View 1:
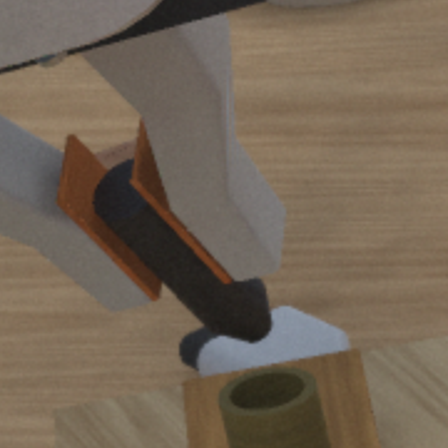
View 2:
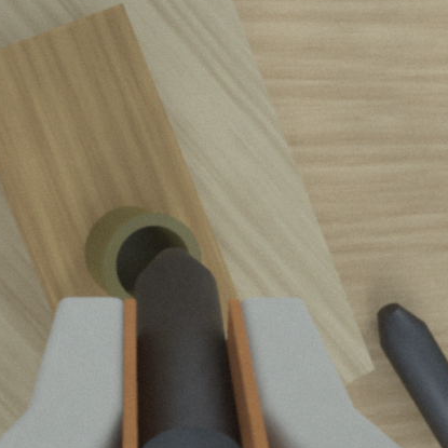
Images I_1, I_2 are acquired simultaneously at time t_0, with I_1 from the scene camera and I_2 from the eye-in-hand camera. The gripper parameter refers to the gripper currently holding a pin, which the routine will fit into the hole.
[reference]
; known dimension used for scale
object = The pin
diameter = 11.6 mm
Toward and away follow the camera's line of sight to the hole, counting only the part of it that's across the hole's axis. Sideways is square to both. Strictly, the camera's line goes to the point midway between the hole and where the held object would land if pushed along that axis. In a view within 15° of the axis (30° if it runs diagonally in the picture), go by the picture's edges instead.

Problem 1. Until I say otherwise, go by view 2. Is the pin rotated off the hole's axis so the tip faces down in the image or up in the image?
Up
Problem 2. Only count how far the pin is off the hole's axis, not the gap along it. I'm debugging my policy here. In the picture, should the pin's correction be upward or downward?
Downward
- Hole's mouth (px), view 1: (267, 390)
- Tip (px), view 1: (257, 328)
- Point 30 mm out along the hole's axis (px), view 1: (227, 223)
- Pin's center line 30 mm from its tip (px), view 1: (154, 219)
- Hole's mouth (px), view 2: (153, 264)
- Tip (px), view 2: (173, 263)
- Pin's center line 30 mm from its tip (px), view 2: (186, 414)
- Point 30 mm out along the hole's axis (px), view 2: (217, 297)
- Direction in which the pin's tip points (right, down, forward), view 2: [0.00, -0.41, 0.91]
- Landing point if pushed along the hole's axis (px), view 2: (154, 254)
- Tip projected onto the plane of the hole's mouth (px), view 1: (270, 386)
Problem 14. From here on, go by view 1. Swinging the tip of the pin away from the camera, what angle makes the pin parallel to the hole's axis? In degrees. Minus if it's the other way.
-20
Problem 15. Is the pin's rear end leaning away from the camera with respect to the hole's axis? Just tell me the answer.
No
